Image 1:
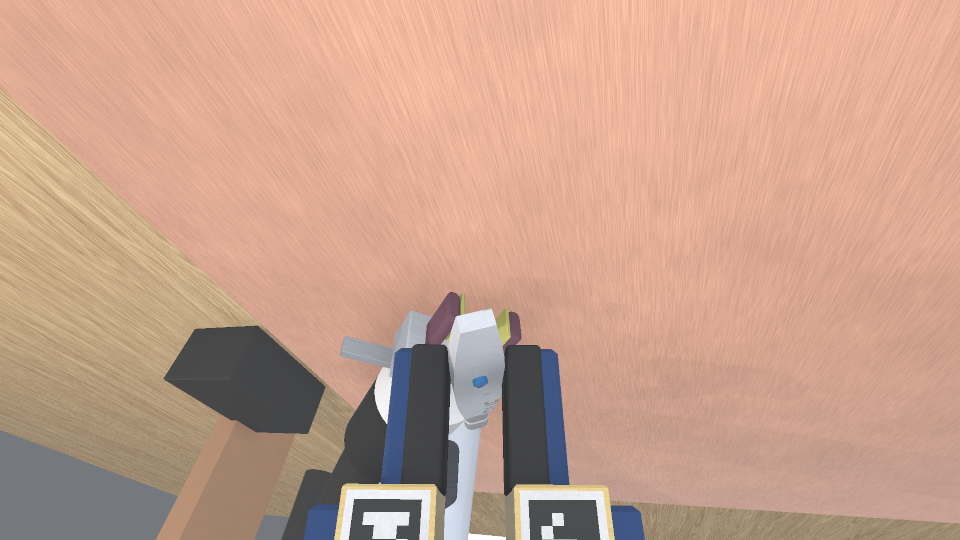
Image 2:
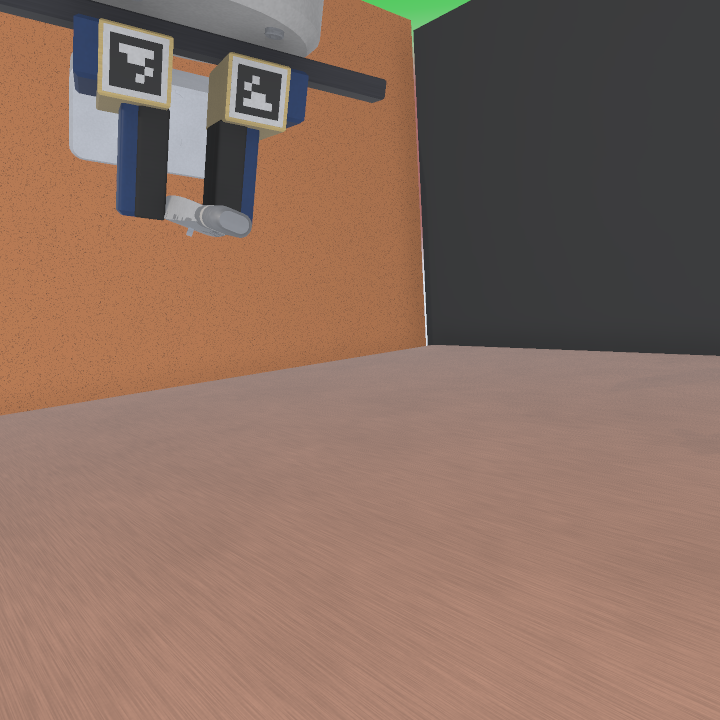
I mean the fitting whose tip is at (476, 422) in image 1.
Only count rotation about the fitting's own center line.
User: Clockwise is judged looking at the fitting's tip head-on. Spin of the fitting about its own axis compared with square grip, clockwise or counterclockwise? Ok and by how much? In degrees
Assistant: 15° clockwise

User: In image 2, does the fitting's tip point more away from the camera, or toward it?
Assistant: Toward

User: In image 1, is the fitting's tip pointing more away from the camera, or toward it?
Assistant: Away
